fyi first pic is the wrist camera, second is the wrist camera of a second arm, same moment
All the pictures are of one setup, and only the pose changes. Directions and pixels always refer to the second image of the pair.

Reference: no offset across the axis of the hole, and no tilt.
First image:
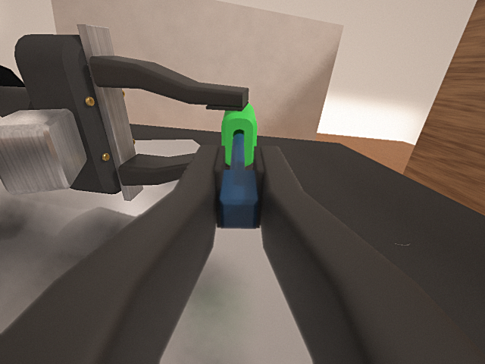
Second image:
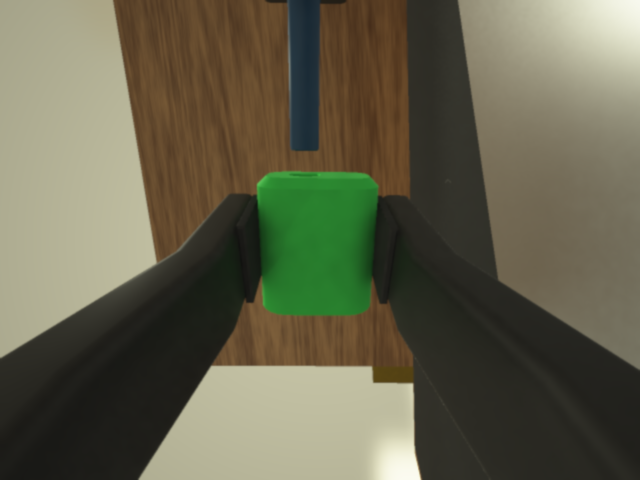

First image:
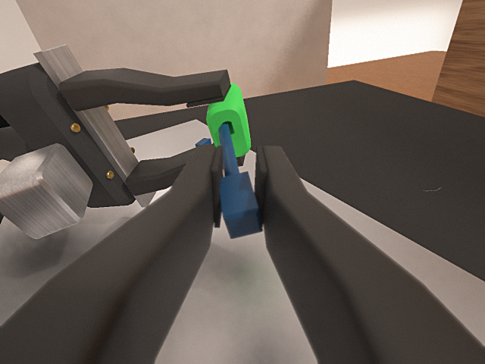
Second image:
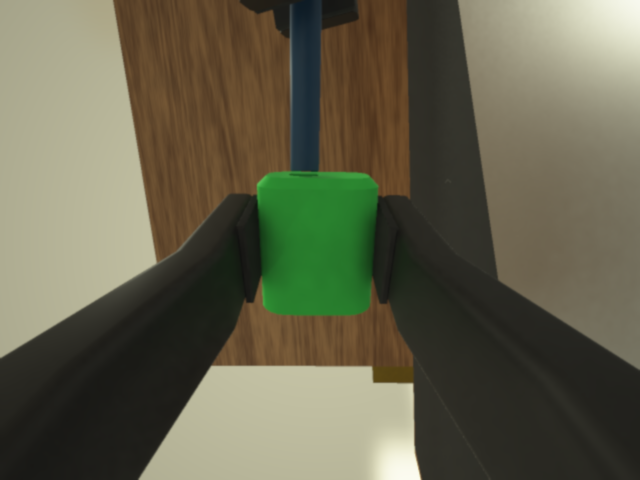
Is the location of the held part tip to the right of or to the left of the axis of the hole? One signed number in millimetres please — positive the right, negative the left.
0.1

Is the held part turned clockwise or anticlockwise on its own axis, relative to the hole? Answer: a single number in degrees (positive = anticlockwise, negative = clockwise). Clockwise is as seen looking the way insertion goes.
-2

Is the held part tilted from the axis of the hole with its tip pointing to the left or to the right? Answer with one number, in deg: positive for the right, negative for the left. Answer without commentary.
-1

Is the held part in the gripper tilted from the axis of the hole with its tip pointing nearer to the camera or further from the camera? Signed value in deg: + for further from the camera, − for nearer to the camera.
-6

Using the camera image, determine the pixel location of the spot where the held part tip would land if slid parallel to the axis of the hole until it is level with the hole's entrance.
(304, 175)

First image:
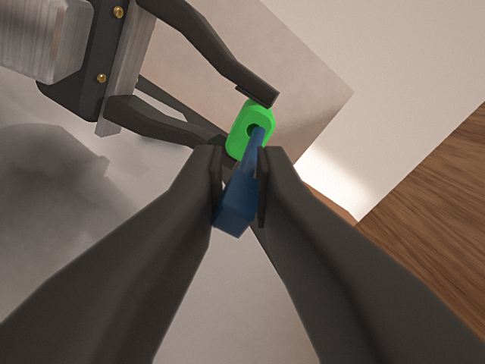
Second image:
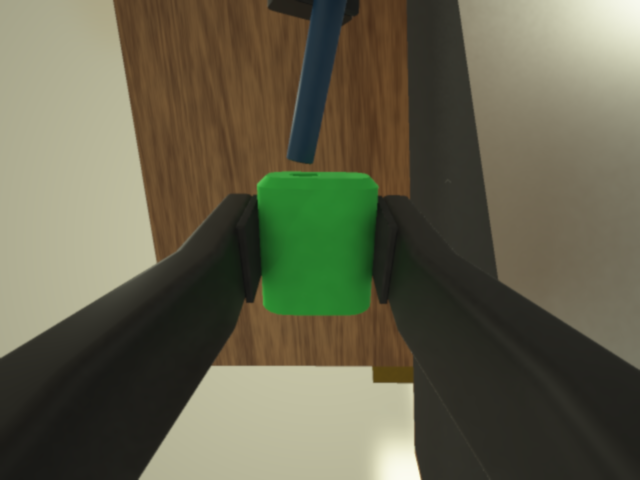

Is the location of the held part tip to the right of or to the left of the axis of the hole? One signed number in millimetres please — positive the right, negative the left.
-1.3

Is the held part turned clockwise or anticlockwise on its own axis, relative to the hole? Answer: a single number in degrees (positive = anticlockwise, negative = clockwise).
1

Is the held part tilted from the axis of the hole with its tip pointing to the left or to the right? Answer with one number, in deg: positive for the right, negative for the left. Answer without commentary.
-12

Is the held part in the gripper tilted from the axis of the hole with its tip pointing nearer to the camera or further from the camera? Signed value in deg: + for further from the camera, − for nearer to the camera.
3

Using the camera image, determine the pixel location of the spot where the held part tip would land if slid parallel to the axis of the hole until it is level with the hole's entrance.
(299, 173)

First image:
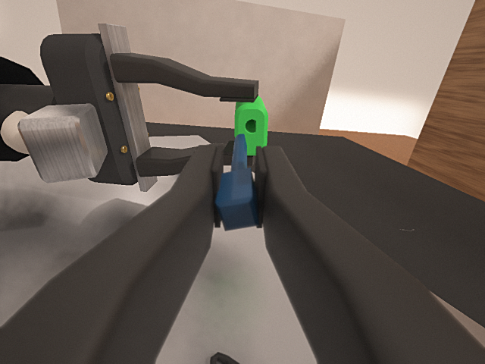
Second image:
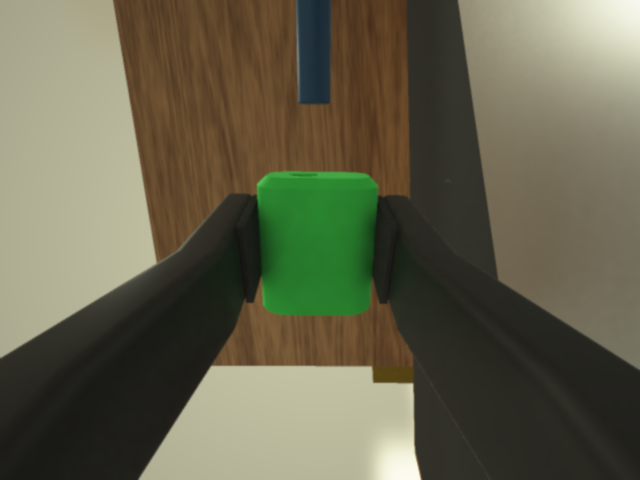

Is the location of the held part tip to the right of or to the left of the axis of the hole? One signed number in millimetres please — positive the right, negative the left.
2.3

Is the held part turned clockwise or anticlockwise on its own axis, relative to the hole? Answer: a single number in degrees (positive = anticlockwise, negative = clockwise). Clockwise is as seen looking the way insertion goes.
13

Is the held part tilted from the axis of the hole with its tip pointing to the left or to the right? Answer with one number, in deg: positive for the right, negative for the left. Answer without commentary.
1

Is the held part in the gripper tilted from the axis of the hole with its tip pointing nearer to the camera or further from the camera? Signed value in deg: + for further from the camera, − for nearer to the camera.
1

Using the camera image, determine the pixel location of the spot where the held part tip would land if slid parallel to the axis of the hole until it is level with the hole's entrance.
(313, 177)
